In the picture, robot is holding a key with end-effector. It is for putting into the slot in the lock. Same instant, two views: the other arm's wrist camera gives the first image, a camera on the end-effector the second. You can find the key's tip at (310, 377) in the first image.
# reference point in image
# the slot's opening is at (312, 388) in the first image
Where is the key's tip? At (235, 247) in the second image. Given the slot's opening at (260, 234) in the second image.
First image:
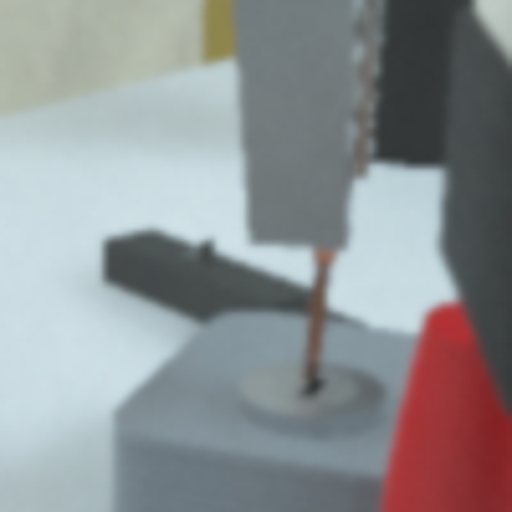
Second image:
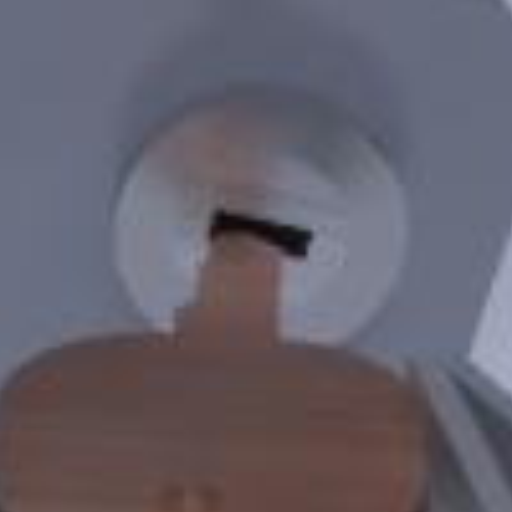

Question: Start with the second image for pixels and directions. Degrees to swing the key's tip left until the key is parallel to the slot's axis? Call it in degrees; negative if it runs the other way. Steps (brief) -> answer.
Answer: Tip at (235, 247)
30 mm back along its center line: (203, 446)
If it were straight, that would be at (284, 473)
The difference has a component of 72.9 px left
At about 16.34 px/mm, that's 72.9 / 16.34 = 4.5 mm
Its tail end leans asin(4.5 / 30) = 9° that way, so its tip points right
Answer: 9
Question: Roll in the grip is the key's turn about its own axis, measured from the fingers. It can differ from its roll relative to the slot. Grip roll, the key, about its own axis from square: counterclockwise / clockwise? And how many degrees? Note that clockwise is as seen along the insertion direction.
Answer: 5° counterclockwise
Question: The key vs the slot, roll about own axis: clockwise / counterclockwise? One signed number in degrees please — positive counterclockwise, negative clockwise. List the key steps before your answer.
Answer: Across its tip, its midline runs from (220, 246) to (250, 247)
Matched to the slot, that would run from (220, 242) to (249, 251)
So it's rolled about 16° counterclockwise
Answer: 16
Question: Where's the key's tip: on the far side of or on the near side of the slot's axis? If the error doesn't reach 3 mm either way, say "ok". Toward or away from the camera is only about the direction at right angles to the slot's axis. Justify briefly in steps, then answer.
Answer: The second image: tip at (235, 247), slot at (260, 234)
The first image: tip at (310, 377), slot at (312, 388)
Let g be the gap along the axis, d the offset away from the second image's camera, and s the offset to the right in the second image
s ≈ -2.0 mm
In the second image it looks 0.5 mm out along the axis: 0.46 g + 0.89 d + 0.01 s = 0.5
In the first image it looks 1.6 mm out along the axis: 0.92 g - 0.07 d - 0.37 s = 1.6
Solving: g = 0.9 mm, d = 0.1 mm
Answer: ok
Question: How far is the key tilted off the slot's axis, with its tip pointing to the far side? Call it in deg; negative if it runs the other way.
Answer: 5
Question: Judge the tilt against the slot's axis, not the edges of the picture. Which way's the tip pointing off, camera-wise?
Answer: Away from the camera.
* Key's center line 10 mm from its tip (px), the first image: (317, 312)
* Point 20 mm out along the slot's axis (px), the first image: (319, 261)
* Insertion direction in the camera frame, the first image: [-0.02, 0.92, 0.39]
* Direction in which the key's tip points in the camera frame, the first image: [-0.09, 0.97, 0.25]
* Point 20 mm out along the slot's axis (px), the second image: (293, 373)
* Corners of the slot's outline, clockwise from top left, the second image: (215, 209), (313, 230), (304, 260), (206, 239)
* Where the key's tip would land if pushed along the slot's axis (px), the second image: (234, 241)
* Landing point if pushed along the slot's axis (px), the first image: (309, 383)
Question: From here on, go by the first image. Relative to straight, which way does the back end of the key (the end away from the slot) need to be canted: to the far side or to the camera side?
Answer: Camera side
